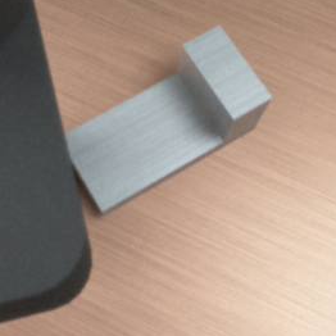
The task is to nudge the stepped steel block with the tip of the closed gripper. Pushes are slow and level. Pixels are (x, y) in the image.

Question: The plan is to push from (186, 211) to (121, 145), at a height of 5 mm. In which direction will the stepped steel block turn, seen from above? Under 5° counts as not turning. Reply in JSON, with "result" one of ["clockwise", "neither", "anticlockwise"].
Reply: {"result": "clockwise"}
